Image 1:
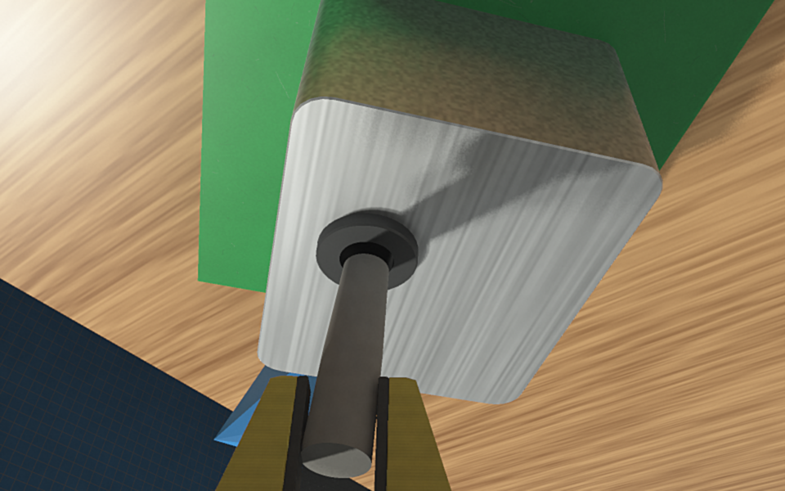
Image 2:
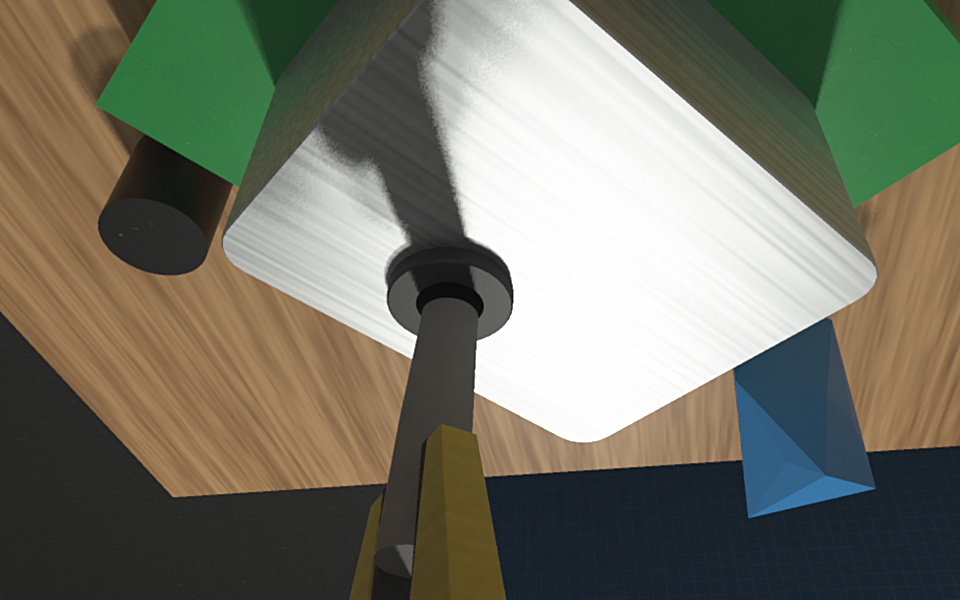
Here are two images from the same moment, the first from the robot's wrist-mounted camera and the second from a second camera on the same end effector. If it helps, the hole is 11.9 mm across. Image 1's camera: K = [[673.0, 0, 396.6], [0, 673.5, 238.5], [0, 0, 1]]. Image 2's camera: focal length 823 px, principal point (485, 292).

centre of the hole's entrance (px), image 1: (366, 260)
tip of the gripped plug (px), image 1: (366, 269)
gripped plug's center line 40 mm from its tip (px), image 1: (338, 441)
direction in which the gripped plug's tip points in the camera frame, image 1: [0.08, -0.70, 0.71]
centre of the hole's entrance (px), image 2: (449, 305)
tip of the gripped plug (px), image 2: (450, 316)
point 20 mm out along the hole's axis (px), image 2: (441, 400)
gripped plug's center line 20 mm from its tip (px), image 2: (437, 415)
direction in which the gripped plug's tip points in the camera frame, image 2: [0.07, -0.76, 0.65]
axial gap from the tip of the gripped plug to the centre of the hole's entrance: 2.4 mm
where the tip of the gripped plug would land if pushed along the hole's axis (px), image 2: (451, 305)
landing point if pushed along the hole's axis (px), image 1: (367, 261)

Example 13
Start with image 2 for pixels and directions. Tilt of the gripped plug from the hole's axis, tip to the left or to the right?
right

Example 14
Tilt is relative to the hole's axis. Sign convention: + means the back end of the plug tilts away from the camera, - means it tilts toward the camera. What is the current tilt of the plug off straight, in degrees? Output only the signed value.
+2.1

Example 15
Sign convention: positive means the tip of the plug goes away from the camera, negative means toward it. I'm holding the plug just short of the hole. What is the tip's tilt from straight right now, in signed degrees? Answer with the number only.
-2.1

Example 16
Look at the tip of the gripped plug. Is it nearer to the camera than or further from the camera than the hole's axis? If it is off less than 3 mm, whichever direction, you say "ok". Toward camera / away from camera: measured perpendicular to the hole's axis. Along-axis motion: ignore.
ok

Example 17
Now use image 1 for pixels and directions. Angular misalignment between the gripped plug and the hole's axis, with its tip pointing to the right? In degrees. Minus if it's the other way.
+2.8

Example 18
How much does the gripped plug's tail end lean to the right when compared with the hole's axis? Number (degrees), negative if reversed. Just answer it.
-2.8
